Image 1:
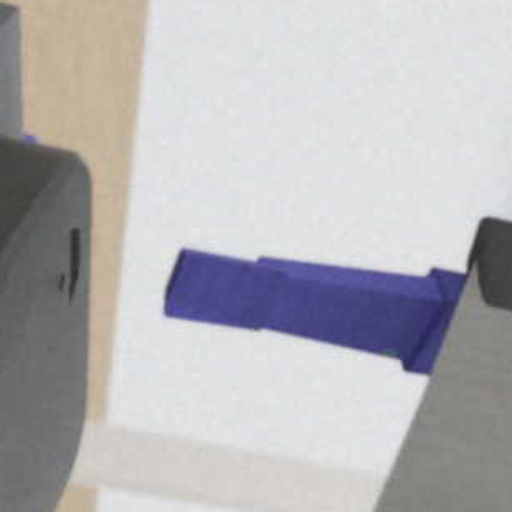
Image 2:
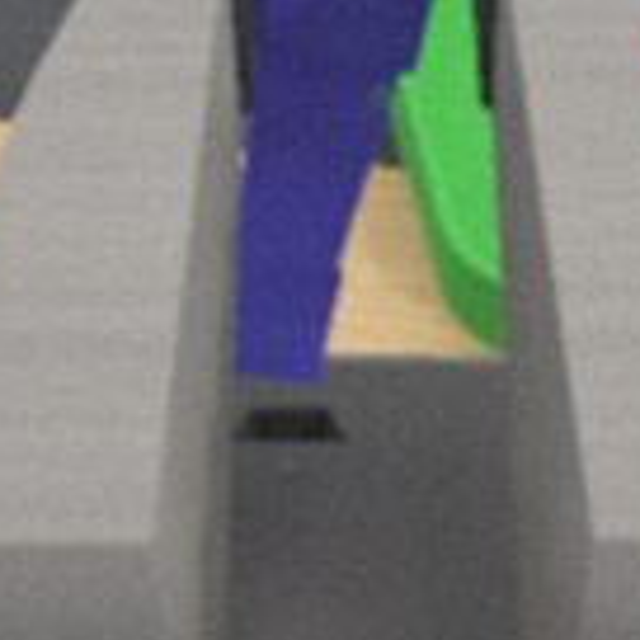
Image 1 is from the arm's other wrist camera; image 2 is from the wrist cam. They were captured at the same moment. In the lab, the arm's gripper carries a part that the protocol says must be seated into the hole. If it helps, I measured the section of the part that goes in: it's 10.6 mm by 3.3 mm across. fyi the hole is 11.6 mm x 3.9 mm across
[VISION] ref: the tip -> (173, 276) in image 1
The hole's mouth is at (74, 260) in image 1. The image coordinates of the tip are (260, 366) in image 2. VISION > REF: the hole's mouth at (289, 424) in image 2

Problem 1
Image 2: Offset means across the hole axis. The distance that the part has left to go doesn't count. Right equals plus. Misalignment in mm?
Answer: -2.3 mm
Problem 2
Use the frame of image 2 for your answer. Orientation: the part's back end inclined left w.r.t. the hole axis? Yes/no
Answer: No
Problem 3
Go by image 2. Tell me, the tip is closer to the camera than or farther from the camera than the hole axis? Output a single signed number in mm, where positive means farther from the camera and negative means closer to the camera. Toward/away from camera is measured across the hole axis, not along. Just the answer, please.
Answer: -1.6
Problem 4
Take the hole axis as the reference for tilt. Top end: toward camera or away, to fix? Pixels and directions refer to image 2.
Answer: toward
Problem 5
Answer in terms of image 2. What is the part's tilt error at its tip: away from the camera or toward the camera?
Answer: The tip is off by 17° toward the camera.
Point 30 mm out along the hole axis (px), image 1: (319, 311)
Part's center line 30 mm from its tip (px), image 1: (393, 315)
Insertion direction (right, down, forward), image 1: [-0.96, -0.20, -0.17]
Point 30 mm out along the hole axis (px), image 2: (275, 224)
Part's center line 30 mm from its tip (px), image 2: (322, 81)
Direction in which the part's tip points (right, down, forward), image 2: [-0.19, 0.90, 0.39]
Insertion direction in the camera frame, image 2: [0.02, 0.75, 0.66]
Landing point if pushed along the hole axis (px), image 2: (266, 440)
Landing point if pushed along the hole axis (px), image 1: (70, 255)
